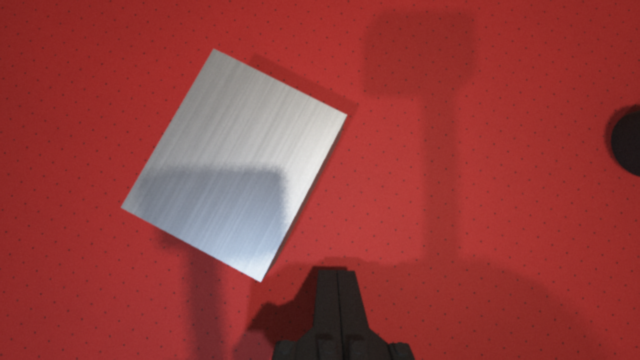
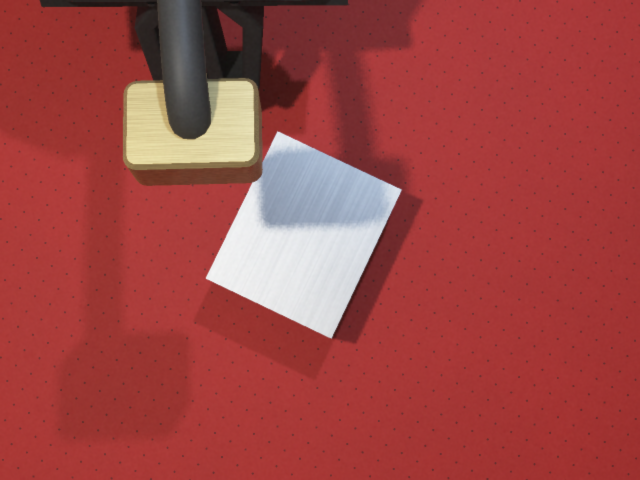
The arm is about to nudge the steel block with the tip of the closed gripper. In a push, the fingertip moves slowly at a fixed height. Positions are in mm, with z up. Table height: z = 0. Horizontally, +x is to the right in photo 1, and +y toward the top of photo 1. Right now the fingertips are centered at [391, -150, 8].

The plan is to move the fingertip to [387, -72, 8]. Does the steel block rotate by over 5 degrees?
Yes.
